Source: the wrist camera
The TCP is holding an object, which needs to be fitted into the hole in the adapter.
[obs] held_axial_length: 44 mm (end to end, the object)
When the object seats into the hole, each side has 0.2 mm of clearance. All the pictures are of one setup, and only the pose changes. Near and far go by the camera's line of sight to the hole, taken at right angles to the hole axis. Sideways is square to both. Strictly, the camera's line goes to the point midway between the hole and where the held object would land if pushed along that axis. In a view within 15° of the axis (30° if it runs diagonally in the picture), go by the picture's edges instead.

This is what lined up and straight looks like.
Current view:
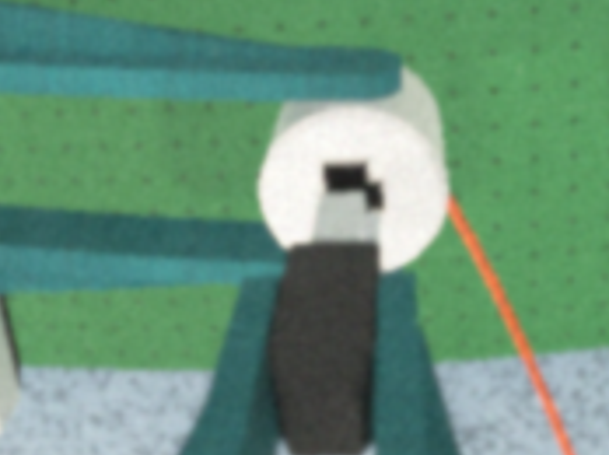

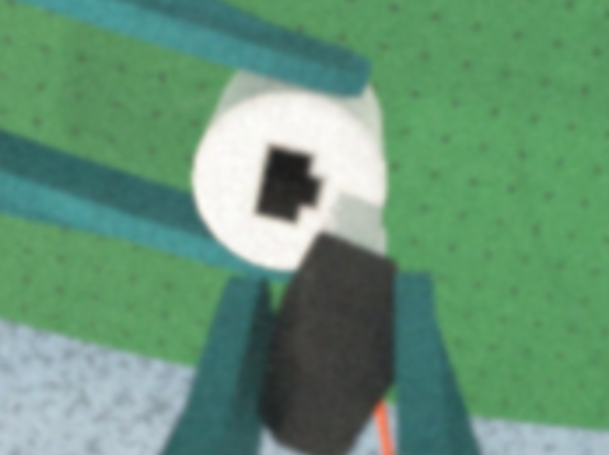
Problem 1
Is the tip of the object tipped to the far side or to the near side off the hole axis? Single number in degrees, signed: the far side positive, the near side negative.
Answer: -2.6

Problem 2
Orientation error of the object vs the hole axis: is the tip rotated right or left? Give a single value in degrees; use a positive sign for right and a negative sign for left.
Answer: +2.3

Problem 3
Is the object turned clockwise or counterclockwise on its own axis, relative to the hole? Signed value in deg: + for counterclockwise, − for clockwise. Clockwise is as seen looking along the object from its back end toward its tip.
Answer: -11.2

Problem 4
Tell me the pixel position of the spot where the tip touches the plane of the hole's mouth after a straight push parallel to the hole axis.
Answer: (344, 208)

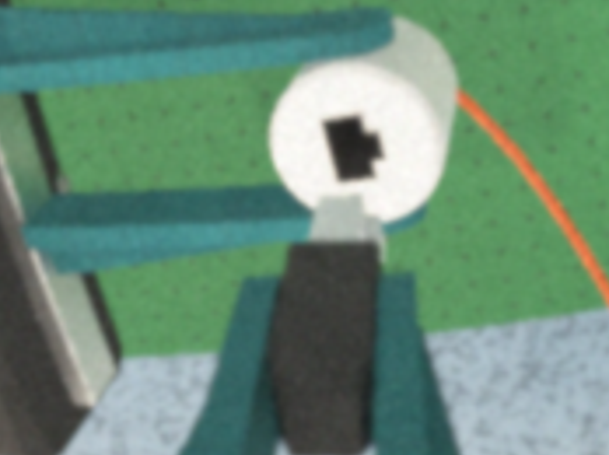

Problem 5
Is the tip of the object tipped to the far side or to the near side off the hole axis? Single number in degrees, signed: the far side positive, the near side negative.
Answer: +4.7

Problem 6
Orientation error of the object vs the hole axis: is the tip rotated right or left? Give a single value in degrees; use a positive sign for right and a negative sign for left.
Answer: -6.7

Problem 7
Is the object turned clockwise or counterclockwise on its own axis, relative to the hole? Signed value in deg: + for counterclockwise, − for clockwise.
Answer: -9.8

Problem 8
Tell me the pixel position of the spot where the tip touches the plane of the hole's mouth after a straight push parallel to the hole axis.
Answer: (367, 164)

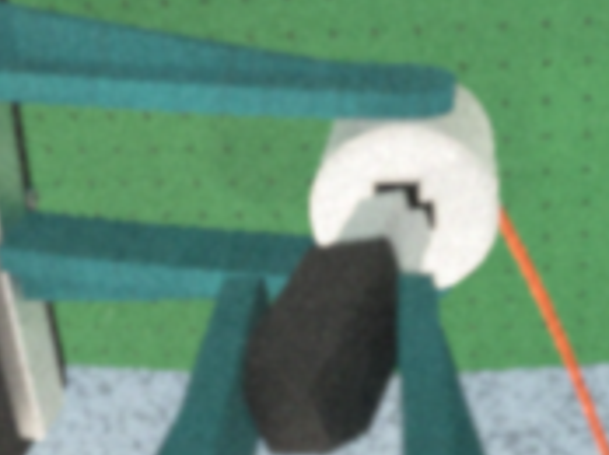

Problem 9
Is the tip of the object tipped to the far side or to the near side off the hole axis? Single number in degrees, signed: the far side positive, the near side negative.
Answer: -1.6

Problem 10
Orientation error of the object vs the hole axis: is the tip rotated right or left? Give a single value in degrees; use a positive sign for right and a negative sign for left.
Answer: +10.7

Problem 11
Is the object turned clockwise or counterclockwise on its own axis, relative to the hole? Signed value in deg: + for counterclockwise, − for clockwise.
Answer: +14.0

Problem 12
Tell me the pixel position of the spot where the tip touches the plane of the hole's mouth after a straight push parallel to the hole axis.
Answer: (396, 200)

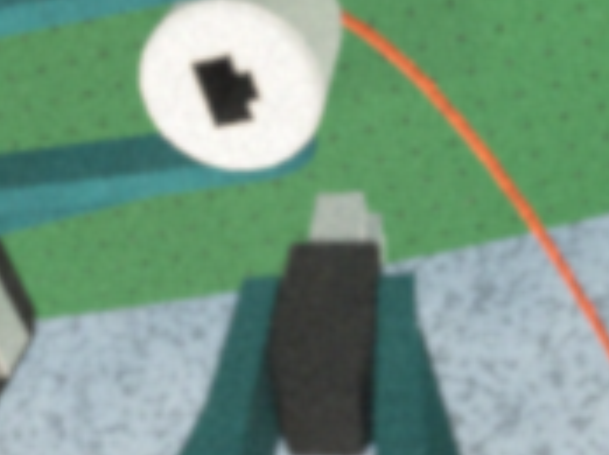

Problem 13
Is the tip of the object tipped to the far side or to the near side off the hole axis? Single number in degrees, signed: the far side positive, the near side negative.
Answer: +7.5

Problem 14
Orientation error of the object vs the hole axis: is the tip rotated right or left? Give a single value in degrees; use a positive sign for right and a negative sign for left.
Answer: -0.8

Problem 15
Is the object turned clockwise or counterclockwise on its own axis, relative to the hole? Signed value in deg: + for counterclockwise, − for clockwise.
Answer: -12.4

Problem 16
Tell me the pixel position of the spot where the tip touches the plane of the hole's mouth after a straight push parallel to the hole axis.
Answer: (353, 174)

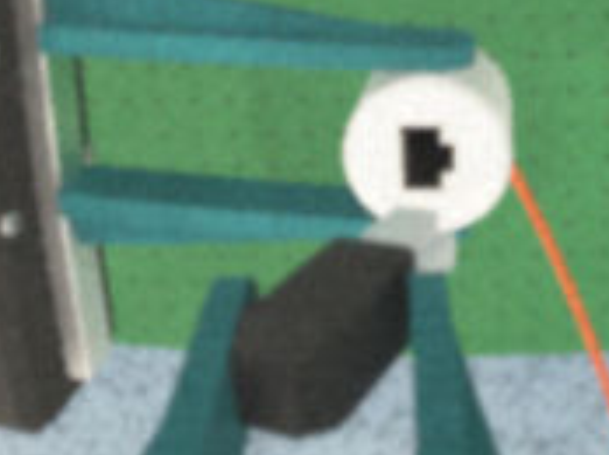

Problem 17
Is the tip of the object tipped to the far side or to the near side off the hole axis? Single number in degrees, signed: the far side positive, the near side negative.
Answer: +1.1

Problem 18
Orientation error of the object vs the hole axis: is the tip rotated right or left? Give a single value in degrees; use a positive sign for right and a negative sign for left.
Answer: +16.9

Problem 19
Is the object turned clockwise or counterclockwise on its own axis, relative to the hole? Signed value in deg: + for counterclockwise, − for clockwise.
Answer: 0.0

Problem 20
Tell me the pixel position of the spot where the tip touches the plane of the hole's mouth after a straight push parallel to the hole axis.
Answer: (432, 164)
